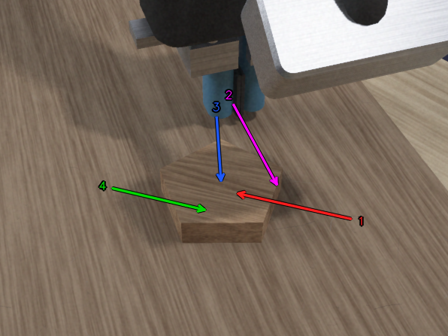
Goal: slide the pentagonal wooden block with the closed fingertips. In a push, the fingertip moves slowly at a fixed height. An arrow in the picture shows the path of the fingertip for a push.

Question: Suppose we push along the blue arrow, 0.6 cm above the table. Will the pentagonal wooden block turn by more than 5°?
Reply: No
